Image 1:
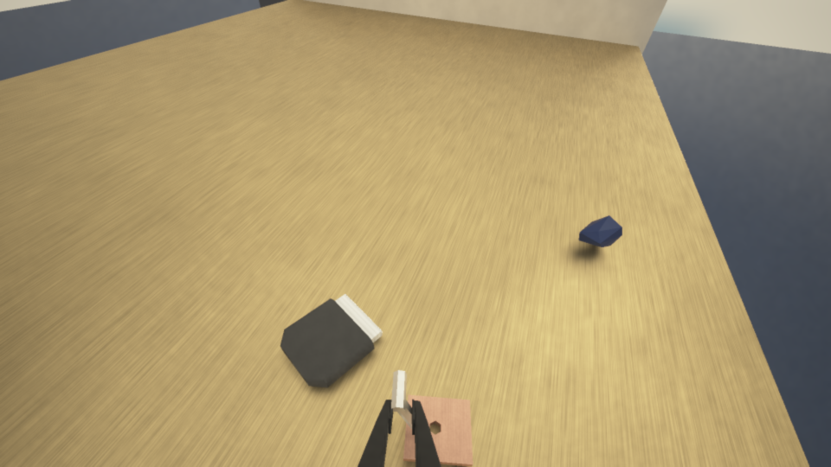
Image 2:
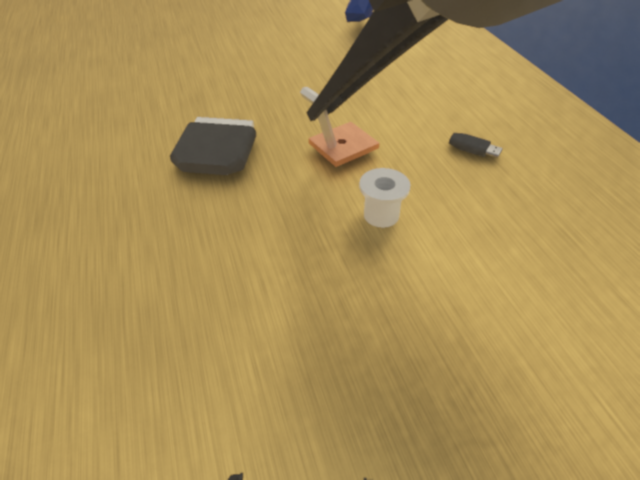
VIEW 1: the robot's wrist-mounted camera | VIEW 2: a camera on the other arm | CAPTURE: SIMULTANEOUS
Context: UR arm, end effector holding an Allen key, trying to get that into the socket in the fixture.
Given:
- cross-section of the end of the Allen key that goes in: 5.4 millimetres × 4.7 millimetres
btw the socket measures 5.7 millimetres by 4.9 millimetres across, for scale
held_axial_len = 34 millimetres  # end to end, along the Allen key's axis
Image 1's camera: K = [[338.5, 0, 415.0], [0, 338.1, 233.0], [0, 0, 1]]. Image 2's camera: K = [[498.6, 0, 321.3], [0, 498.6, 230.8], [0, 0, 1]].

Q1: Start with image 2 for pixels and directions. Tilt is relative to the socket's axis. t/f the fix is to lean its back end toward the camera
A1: false
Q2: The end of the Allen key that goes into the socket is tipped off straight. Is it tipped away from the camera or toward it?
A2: away
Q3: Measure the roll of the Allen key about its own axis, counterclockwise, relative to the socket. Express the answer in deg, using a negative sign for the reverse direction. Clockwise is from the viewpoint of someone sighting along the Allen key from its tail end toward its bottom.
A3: +2
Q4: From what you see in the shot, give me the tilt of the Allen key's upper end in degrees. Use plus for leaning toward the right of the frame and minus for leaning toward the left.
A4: -13°
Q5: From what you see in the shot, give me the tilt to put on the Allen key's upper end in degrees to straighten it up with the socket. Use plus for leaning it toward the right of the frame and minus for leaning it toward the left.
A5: 13°
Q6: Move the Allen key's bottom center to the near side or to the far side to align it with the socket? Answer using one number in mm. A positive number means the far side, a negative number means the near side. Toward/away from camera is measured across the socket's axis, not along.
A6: +5.1
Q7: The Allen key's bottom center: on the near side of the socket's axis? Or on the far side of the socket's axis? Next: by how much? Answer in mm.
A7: near side, 5.1 mm
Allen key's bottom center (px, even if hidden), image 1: (419, 428)
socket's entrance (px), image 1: (435, 427)
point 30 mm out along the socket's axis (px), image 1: (442, 402)
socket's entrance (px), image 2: (341, 141)
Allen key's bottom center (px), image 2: (332, 145)
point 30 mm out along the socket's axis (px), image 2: (343, 90)
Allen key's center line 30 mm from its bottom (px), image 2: (318, 102)
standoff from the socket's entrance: 0.7 mm
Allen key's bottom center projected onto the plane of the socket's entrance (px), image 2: (332, 146)
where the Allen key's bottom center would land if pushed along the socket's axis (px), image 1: (419, 428)
